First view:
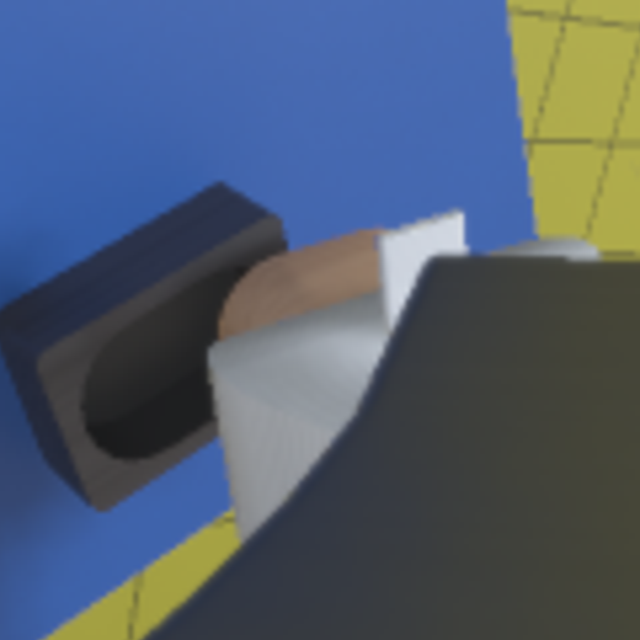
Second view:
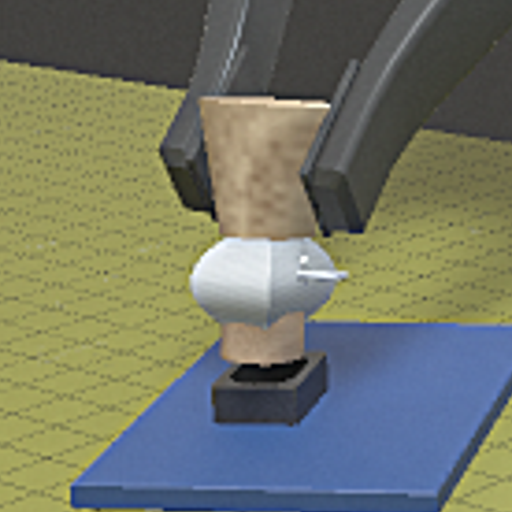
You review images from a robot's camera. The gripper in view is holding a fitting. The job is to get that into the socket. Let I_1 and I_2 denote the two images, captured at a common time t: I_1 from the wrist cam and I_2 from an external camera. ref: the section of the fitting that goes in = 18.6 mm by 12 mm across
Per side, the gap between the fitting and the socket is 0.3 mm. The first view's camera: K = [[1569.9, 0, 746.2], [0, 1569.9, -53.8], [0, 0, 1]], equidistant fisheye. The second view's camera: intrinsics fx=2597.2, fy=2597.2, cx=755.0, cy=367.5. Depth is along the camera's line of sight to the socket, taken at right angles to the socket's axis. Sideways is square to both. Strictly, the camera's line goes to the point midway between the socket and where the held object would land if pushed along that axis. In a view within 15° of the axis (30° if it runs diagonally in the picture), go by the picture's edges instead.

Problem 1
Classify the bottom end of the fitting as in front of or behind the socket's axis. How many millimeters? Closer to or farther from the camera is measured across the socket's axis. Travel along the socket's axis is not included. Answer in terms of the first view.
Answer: 4 mm behind
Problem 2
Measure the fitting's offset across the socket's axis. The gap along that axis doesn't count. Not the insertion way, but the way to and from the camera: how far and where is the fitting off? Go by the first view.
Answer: 4 mm too far from the camera
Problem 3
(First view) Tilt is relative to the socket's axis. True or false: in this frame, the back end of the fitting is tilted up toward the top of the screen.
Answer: False
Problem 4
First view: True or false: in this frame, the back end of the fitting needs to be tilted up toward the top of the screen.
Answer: True
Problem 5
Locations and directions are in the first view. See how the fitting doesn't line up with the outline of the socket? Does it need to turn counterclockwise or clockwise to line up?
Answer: counterclockwise
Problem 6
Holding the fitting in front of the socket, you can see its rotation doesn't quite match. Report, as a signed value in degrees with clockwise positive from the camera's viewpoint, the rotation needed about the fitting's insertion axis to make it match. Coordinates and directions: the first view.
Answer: -8.7 degrees
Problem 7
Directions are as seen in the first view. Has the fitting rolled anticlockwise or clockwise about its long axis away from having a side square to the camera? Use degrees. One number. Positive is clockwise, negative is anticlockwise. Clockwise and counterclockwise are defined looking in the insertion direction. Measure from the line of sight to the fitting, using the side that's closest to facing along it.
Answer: 33.9
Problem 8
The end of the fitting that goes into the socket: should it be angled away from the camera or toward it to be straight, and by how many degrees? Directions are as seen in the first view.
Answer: Toward the camera, 9.1°
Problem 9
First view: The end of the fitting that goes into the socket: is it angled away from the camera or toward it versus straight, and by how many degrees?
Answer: Away from the camera, 9.1°
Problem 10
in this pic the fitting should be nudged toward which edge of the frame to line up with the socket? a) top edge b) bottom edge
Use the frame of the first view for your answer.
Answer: b
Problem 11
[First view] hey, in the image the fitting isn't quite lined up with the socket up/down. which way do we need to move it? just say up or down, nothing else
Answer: down
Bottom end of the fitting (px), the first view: (325, 308)
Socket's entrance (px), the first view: (186, 364)
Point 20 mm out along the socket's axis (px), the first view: (356, 489)
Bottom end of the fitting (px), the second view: (261, 358)
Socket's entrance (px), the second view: (269, 368)
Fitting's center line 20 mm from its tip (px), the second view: (267, 248)
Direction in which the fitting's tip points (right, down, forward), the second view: [-0.07, 0.99, 0.12]
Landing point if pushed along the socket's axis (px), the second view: (263, 386)
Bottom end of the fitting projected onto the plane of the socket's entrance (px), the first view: (283, 281)
